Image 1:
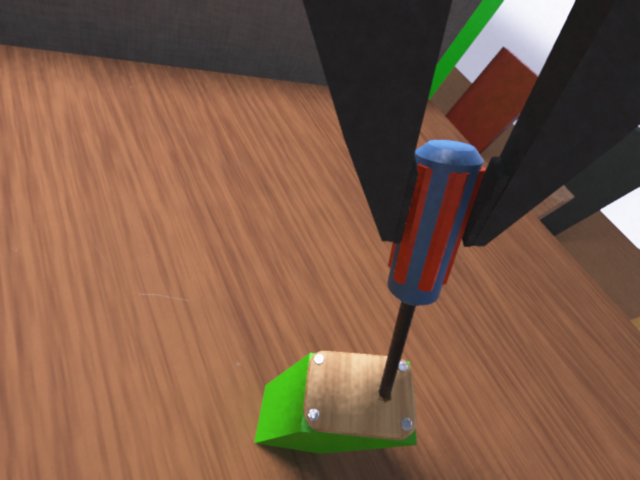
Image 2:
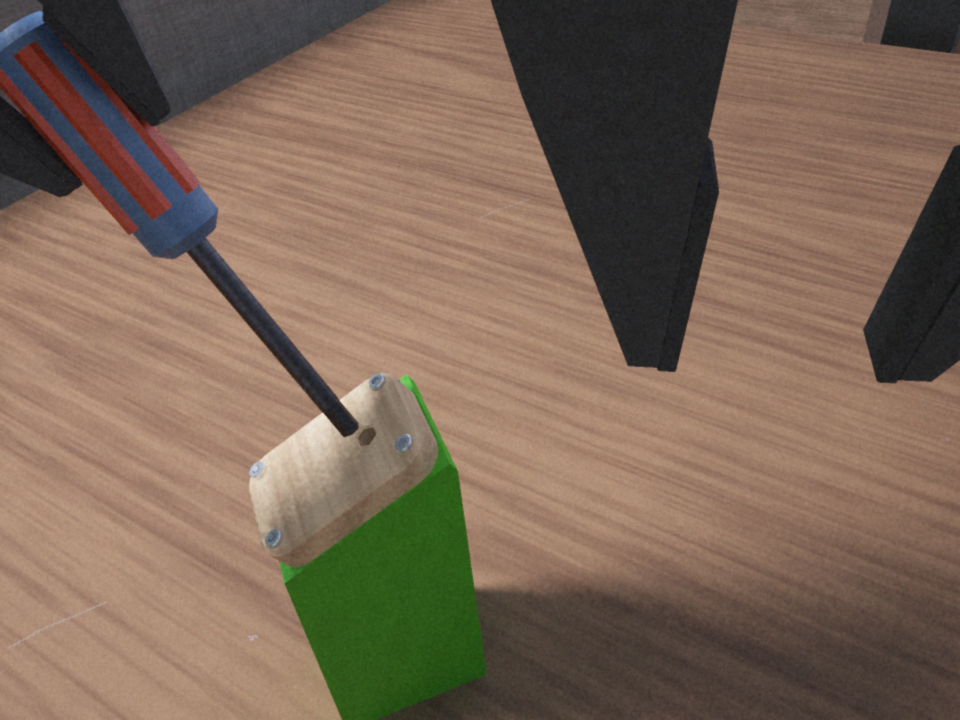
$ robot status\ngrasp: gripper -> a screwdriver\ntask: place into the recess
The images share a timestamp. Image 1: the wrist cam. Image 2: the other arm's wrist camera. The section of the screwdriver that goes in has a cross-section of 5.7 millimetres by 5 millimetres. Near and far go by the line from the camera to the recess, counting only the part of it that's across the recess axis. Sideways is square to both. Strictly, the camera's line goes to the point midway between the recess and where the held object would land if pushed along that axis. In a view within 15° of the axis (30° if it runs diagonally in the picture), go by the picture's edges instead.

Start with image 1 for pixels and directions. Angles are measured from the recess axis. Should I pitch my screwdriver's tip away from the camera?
Yes.
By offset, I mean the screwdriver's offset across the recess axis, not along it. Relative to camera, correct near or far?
Far
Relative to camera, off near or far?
Near
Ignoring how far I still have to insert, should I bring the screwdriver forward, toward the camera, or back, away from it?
I should bring it back.
